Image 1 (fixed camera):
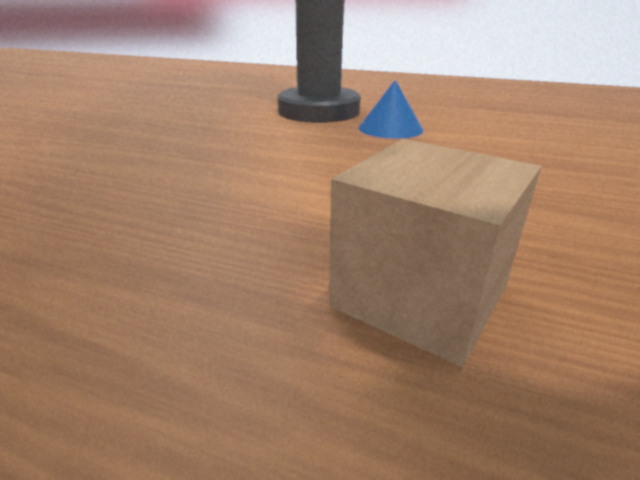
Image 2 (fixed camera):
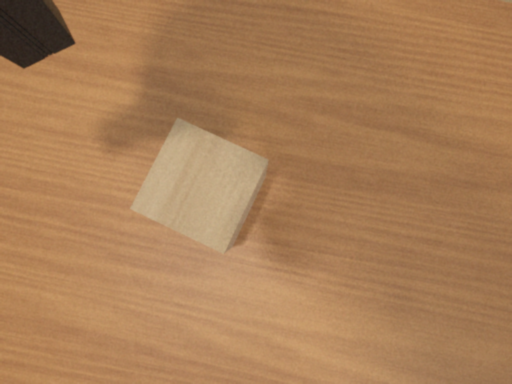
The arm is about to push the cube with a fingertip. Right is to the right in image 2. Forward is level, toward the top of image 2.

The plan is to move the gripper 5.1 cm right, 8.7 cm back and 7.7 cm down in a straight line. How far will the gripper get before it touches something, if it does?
All the way
